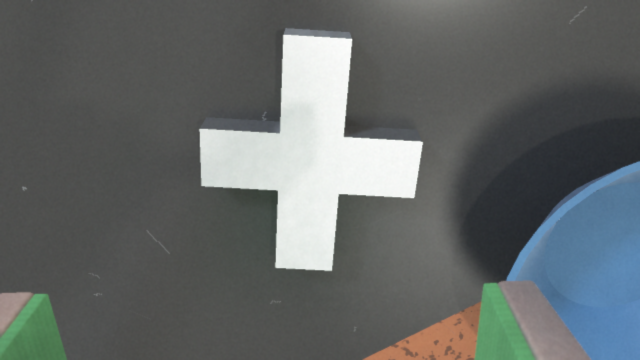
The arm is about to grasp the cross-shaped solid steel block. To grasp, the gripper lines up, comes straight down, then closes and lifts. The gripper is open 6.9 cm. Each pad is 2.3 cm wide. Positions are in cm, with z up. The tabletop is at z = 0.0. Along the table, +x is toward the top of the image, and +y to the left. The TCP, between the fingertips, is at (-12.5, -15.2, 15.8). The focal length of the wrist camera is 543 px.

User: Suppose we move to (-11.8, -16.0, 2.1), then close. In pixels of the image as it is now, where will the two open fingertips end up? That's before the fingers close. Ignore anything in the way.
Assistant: (230, 90) and (406, 85)

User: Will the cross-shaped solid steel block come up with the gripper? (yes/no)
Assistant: no

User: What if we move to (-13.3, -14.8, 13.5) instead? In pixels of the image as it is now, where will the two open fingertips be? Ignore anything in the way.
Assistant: (102, 304) and (426, 296)
